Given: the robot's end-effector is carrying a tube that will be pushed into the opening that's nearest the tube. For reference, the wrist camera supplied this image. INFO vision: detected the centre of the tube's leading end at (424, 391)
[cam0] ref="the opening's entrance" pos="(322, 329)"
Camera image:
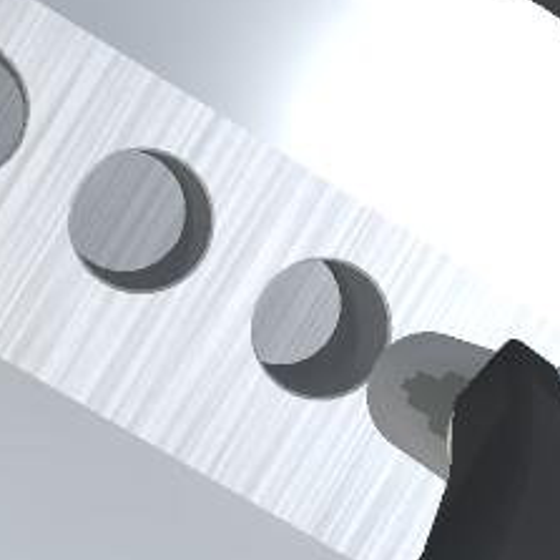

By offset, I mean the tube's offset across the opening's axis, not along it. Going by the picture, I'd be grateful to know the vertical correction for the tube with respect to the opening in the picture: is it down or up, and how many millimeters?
Up, 2 mm
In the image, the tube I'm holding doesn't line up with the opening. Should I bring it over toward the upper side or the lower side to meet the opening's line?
upper
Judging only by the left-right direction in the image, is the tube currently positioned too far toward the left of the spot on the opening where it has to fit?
No
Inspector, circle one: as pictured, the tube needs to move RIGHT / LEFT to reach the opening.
Left
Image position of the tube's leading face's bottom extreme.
(424, 447)
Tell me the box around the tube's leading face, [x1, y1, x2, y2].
[370, 337, 477, 446]
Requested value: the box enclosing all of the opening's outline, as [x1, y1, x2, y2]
[254, 261, 388, 396]
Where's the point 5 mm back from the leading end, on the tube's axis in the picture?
(439, 399)
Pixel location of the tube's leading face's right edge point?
(478, 390)
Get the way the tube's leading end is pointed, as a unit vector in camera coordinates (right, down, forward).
[-0.13, -0.02, 0.99]
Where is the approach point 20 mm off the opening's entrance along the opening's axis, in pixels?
(365, 355)
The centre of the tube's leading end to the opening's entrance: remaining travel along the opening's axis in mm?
Hard to tell from nearly end-on: probably 18 to 35 mm. A look from the side would settle it.
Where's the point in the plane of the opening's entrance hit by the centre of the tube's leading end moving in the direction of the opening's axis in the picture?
(344, 344)
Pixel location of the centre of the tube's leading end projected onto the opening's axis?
(396, 373)
